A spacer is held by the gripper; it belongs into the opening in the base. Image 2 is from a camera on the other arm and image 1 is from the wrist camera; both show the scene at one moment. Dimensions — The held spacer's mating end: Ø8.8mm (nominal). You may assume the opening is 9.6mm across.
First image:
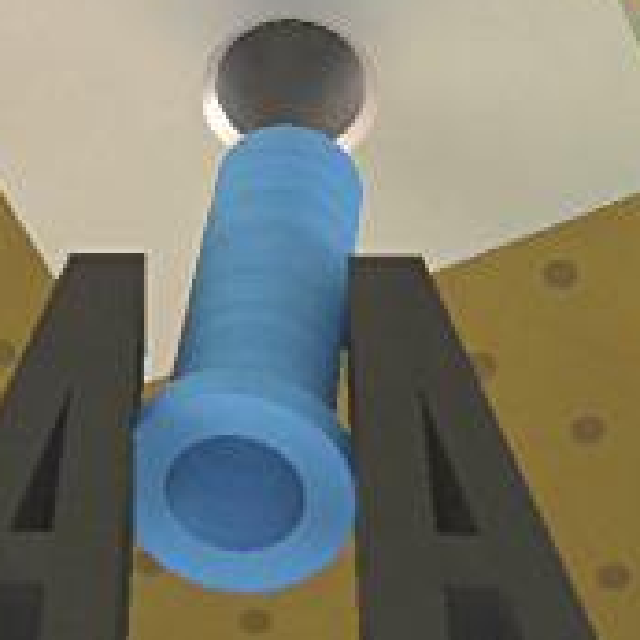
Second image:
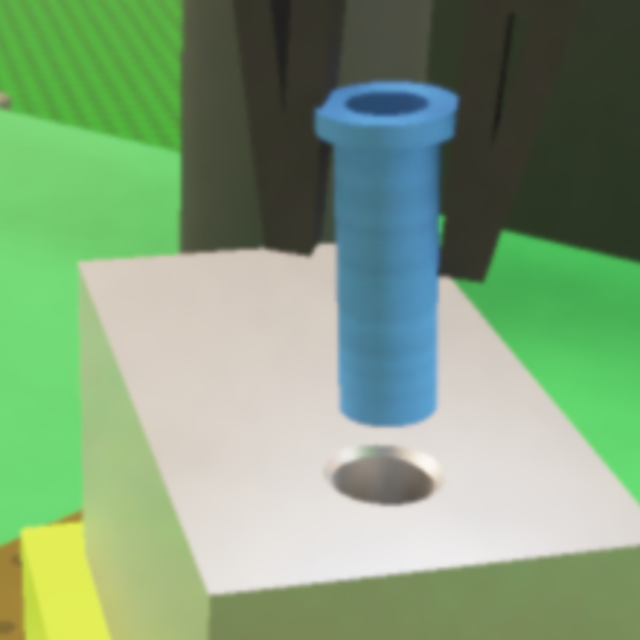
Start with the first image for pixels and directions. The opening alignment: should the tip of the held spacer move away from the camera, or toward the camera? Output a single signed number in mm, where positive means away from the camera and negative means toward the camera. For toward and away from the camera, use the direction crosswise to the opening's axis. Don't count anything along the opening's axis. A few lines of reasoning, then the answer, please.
The first image: tip at (288, 189), opening at (290, 93)
The second image: tip at (387, 405), opening at (383, 474)
Let g be the gap along the axis, d the offset away from the first image's camera, and s the offset to the right in the first image
s ≈ 0.2 mm
In the first image it looks 5.7 mm out along the axis: 0.51 g + 0.86 d = 5.7
In the second image it looks 6.1 mm out along the axis: 0.86 g - 0.5 d - 0.07 s = 6.1
Solving: g = 8.2 mm, d = 1.8 mm
Answer: -1.8
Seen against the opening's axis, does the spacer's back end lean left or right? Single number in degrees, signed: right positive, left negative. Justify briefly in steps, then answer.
Tip at (288, 189)
20 mm back along its center line: (252, 397)
If it were straight, that would be at (279, 403)
The difference has a component of 27.8 px left
At about 19.19 px/mm, that's 27.8 / 19.19 = 1.4 mm
Its back end leans asin(1.4 / 20) = 4° that way, so its tip points right
Answer: -4
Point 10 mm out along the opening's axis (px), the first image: (286, 181)
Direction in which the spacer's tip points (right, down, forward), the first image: [0.12, -0.37, 0.92]
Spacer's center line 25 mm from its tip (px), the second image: (386, 134)
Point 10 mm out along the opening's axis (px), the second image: (391, 377)
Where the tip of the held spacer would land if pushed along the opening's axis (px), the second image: (381, 483)
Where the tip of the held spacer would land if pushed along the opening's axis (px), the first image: (292, 117)
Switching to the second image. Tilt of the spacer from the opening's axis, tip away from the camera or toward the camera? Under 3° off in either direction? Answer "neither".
neither
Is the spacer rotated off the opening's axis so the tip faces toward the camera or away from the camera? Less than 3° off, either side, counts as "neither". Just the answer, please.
neither
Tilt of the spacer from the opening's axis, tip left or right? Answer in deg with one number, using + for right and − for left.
4
